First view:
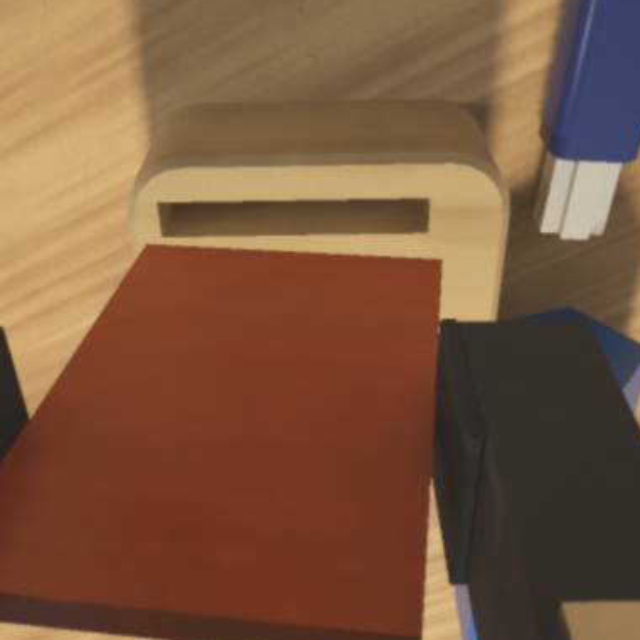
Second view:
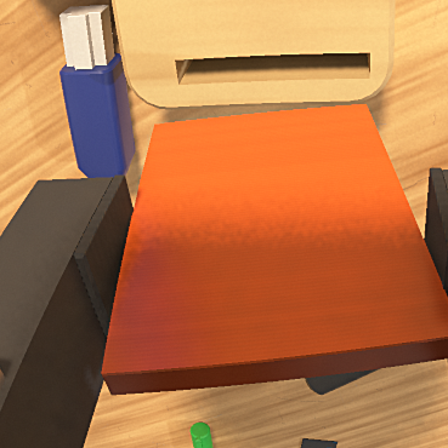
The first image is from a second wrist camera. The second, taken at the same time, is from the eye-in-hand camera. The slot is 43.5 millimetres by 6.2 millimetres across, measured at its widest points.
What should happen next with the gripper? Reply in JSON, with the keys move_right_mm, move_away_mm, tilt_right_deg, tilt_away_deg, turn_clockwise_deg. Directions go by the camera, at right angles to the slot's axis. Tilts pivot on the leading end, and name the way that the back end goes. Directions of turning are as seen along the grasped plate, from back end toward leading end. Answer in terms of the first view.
{"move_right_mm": 0.0, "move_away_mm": 2.8, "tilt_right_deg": 8, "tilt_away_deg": -1, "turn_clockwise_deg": 0}
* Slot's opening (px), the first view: (294, 218)
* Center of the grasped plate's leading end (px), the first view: (292, 263)
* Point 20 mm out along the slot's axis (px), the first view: (291, 278)
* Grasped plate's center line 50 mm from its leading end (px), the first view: (201, 523)
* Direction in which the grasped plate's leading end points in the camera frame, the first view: [0.14, -0.60, 0.79]
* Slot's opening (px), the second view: (271, 68)
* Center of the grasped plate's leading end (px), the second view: (260, 121)
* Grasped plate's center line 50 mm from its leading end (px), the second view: (275, 299)
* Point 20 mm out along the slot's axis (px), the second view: (261, 107)
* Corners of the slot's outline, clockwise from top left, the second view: (174, 60), (370, 52), (369, 78), (178, 85)
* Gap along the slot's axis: 20.7 mm
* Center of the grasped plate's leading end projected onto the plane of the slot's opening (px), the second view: (271, 79)
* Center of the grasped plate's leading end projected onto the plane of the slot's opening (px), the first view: (295, 201)
